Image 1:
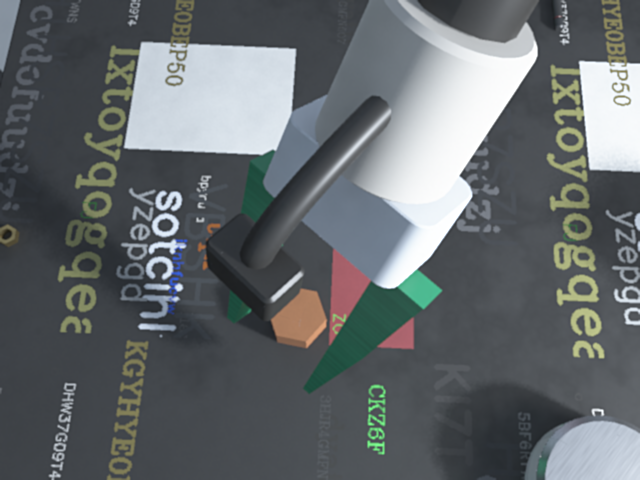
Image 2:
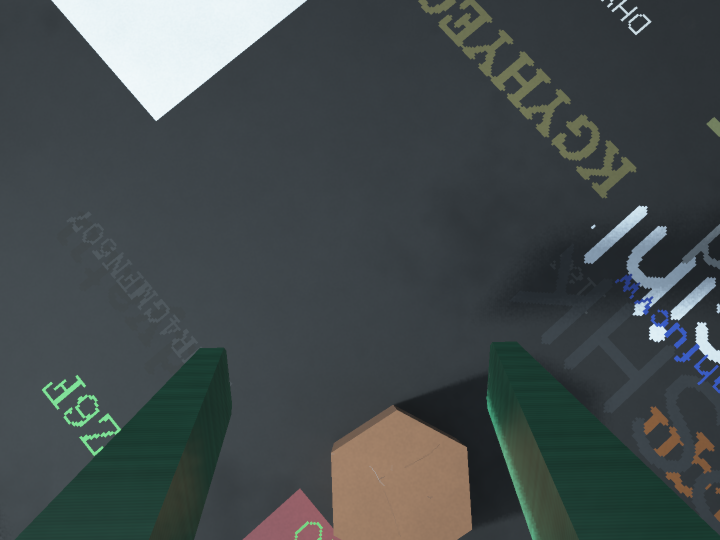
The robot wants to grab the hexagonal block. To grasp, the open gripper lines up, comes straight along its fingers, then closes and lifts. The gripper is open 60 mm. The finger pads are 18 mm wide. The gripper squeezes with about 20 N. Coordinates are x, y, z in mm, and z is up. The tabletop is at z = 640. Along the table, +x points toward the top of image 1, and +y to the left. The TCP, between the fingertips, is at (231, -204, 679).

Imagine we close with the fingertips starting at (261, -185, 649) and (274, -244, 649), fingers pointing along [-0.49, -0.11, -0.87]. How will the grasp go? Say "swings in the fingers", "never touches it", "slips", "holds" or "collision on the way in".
holds
